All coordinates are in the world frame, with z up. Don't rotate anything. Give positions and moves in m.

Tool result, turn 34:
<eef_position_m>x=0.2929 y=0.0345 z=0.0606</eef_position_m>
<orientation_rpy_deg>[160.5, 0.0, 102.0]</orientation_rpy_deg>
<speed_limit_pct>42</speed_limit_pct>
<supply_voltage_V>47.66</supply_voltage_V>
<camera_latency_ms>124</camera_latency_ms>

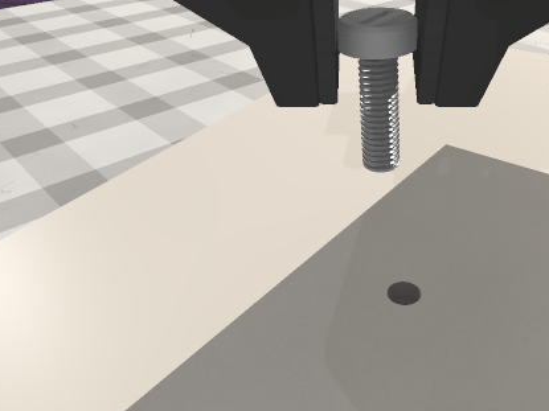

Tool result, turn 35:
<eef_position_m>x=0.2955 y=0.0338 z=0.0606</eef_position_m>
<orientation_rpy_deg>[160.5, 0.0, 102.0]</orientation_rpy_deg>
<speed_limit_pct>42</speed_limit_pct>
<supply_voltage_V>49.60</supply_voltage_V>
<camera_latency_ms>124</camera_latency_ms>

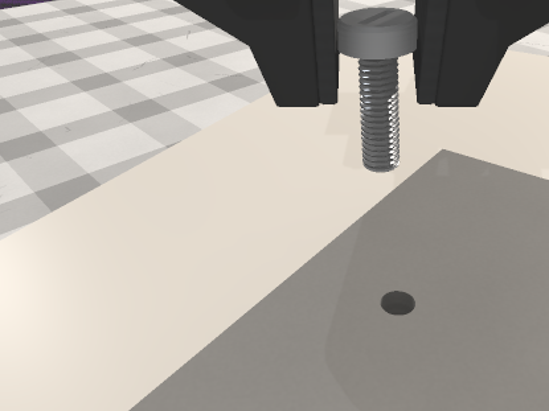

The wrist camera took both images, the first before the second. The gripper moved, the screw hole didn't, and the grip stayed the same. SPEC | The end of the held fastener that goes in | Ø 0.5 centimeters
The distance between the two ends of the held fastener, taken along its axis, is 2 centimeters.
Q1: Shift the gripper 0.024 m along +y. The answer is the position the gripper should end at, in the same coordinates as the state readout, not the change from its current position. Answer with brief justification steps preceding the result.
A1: Now at x=0.2955 y=0.0338 z=0.0606
Move by x=0.0000 y=0.0240 z=0.0000
x: 0.2955 + 0.0000 = 0.2955
y: 0.0338 + 0.0240 = 0.0578
z: 0.0606 + 0.0000 = 0.0606
So: x=0.2955 y=0.0578 z=0.0606
